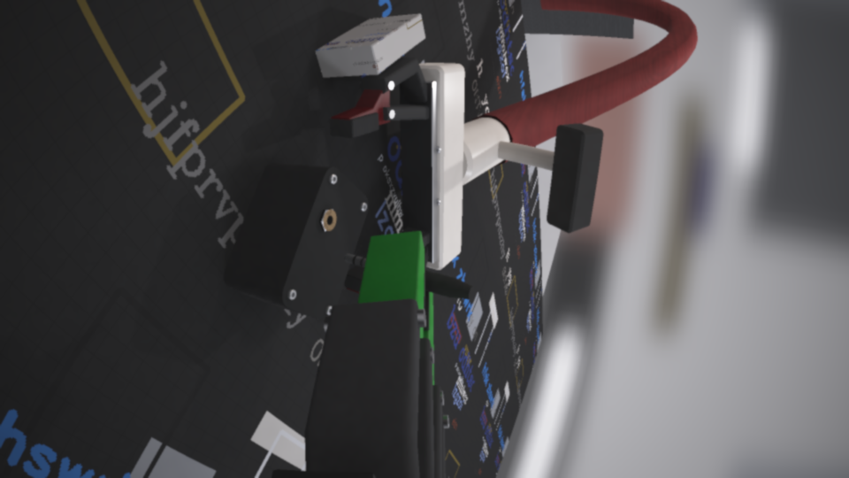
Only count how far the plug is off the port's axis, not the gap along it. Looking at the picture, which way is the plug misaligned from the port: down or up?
Down

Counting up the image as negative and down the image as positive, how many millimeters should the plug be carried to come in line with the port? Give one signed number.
-13.6 mm

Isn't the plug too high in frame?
No

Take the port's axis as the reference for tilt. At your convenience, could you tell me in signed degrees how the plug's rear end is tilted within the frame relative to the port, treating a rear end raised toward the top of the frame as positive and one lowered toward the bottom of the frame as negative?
-3.7°

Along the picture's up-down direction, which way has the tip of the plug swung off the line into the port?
Upward

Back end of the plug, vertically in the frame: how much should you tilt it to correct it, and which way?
3.7°, up

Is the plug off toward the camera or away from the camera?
toward the camera
